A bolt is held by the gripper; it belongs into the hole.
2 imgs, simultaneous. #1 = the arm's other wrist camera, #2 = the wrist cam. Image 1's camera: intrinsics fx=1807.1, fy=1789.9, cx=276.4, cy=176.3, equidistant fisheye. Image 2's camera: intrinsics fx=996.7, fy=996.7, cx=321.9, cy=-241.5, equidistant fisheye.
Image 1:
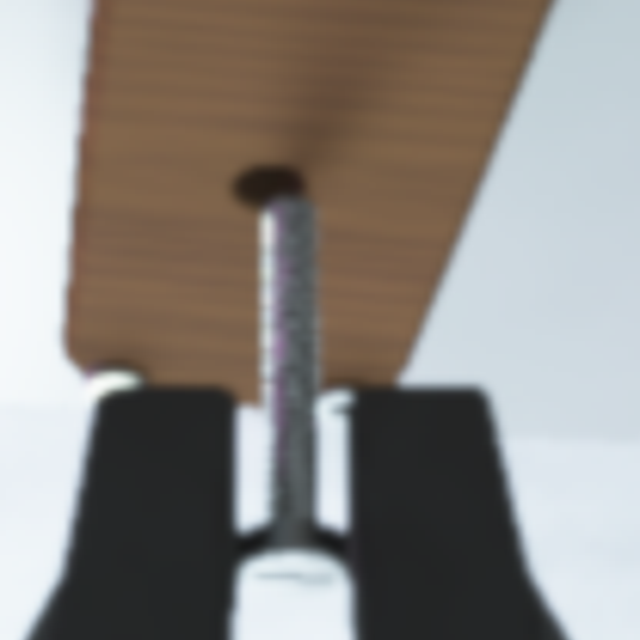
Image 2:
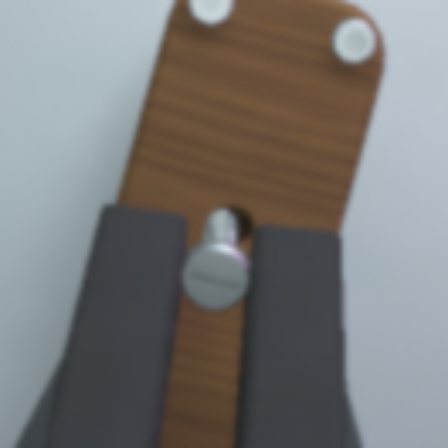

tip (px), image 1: (291, 208)
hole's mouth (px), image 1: (270, 188)
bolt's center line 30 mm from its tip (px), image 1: (293, 569)
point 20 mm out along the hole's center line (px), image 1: (271, 417)
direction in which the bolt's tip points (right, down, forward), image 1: [0.00, -0.80, 0.61]
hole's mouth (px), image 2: (232, 226)
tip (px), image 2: (221, 224)
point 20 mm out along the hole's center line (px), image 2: (229, 259)
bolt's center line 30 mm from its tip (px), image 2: (215, 277)
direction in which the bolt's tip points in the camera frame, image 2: [-0.08, 0.27, 0.96]
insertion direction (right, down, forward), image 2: [-0.07, 0.27, 0.96]
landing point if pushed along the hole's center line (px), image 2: (221, 222)
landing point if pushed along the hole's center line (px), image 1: (290, 192)
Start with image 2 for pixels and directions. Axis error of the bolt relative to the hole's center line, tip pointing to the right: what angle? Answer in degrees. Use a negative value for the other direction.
0
